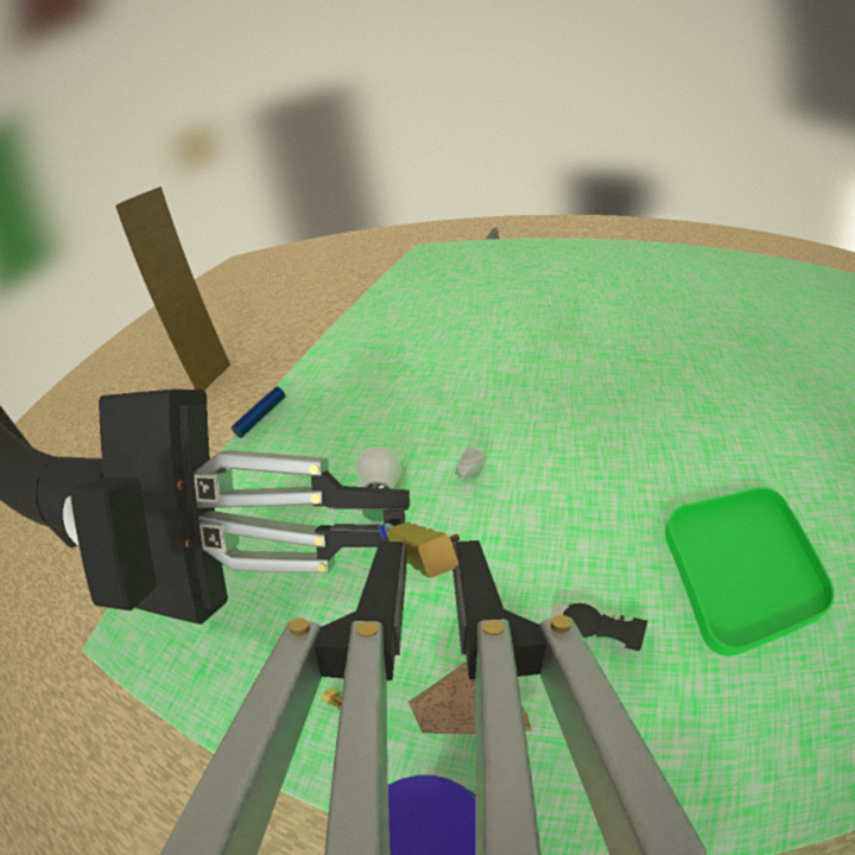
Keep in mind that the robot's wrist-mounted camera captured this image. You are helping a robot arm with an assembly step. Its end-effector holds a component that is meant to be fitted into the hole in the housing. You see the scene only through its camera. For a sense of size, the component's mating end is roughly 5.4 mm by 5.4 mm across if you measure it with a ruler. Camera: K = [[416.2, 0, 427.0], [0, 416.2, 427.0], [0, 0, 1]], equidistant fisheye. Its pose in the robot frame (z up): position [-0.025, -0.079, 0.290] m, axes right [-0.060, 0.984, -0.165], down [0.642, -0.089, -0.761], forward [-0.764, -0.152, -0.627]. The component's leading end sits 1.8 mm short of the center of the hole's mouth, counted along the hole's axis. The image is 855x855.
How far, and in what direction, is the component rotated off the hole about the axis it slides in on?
15 degrees counterclockwise

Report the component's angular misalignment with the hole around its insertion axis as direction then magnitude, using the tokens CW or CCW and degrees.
CCW 15

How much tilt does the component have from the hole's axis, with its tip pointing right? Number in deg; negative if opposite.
-10

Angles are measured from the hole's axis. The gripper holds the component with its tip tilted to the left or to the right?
The tip is tilted to the left.

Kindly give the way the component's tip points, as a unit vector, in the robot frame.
[-0.61, -0.42, -0.66]

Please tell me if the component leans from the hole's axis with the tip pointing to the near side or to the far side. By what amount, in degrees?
11° to the far side

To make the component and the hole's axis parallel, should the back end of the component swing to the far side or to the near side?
Far side

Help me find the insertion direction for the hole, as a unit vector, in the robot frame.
[-0.79, -0.26, -0.55]

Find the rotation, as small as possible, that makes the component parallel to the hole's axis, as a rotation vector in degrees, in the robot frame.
[3, 11, -10]

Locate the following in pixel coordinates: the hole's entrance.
(394, 525)

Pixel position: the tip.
(384, 529)

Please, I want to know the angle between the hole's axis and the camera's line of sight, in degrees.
17

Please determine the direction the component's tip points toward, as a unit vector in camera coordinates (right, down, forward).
[-0.27, 0.15, 0.95]

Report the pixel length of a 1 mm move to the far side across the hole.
2.0

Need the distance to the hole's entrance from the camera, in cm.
20.1 cm

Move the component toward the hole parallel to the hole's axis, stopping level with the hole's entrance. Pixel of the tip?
(384, 528)
